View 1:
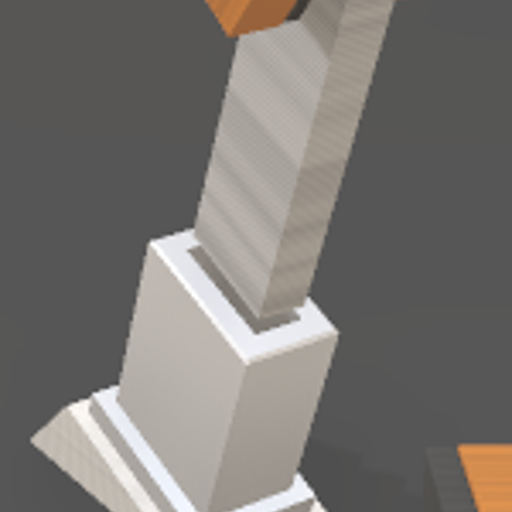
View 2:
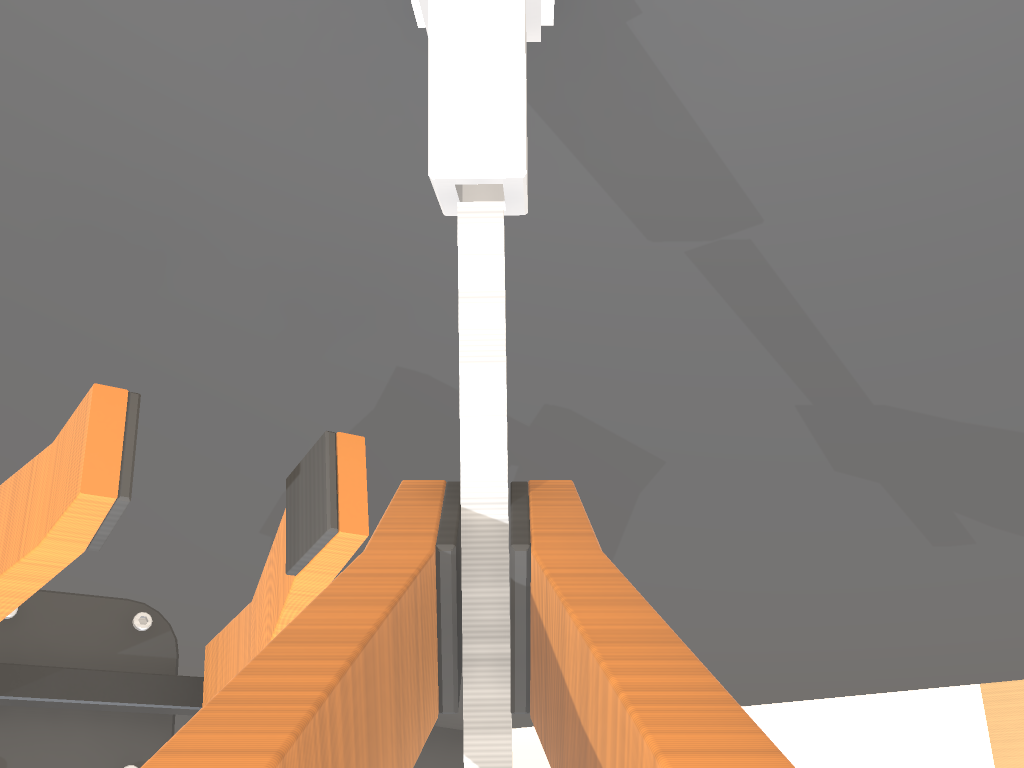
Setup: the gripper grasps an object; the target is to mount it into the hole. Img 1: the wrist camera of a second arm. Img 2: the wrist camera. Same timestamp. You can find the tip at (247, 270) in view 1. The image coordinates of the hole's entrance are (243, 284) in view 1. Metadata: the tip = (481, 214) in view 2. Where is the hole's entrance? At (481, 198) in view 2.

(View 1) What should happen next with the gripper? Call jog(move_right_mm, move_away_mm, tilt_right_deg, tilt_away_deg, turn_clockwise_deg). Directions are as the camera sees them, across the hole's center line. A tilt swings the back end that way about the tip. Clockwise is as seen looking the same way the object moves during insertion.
jog(-0.1, 0.0, 0, 0, -1)
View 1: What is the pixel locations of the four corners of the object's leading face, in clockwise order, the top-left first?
(192, 235), (237, 223), (304, 306), (258, 319)
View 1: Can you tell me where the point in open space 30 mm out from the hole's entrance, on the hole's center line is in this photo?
(301, 56)
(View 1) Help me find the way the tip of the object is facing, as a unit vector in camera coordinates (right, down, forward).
[-0.18, 0.72, 0.67]
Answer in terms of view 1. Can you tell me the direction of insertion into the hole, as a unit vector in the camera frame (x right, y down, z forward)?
[-0.17, 0.72, 0.67]
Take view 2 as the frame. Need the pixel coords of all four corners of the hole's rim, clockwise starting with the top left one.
(454, 184), (502, 183), (506, 211), (462, 211)
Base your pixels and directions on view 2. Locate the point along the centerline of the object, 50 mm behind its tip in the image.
(487, 612)
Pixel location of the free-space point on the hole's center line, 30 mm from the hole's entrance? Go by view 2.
(482, 434)
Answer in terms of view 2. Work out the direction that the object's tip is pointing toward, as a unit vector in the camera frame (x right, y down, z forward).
[-0.02, -1.00, 0.08]
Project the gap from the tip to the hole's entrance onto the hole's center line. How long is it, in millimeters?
2 mm
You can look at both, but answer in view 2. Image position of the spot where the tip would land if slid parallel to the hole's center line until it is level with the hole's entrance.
(481, 198)
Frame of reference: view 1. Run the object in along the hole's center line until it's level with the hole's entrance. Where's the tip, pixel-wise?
(244, 284)
